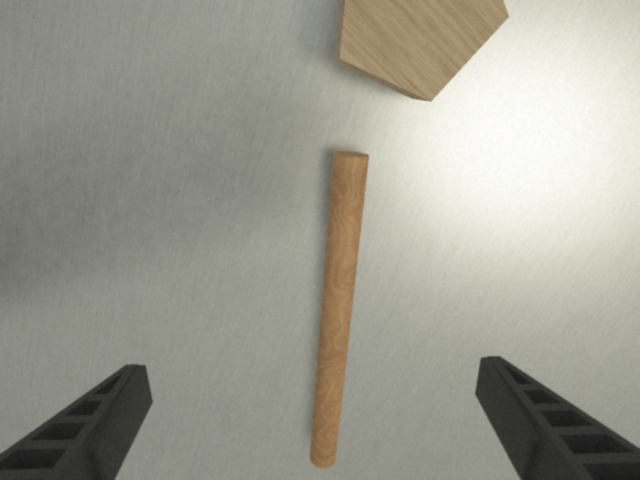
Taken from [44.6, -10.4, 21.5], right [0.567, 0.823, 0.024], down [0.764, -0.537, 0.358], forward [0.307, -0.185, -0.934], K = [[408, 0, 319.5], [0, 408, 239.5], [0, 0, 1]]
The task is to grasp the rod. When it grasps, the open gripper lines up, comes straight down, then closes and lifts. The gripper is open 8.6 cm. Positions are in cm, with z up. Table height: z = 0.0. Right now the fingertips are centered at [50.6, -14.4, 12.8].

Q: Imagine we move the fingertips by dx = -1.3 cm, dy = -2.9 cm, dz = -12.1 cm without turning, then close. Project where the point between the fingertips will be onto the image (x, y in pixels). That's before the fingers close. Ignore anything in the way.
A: [255, 238]

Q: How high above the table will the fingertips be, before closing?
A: 0.7 cm

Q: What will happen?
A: A finger hits the rod on the way in.

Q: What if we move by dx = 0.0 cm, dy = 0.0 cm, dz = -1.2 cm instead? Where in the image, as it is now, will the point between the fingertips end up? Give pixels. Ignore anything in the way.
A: [314, 351]

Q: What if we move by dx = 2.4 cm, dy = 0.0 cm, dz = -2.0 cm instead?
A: [357, 386]

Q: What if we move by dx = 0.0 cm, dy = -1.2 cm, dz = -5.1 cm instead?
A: [288, 304]

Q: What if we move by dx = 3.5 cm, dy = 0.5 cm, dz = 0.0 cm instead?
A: [399, 449]

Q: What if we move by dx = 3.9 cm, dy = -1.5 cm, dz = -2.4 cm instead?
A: [343, 426]

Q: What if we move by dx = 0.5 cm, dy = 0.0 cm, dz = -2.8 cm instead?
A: [322, 331]

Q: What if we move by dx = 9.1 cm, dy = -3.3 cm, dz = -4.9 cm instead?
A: [367, 470]

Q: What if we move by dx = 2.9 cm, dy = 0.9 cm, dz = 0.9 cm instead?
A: [406, 461]
